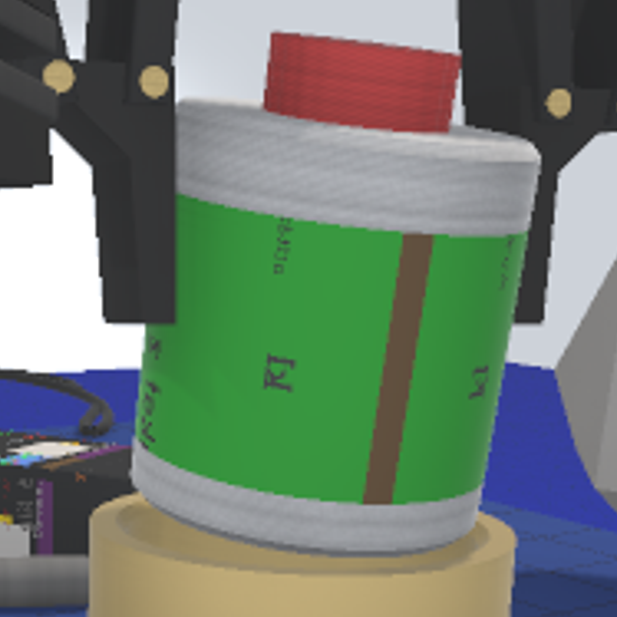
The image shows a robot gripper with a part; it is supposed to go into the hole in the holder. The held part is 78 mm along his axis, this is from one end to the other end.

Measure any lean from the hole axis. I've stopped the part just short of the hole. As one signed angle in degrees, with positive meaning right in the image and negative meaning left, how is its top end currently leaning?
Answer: 5°
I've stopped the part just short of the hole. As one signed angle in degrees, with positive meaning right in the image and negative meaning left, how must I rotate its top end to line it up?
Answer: -5°
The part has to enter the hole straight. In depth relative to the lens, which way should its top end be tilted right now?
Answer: Away from the lens
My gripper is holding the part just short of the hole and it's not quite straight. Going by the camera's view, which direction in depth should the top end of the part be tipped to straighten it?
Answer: Away from the camera
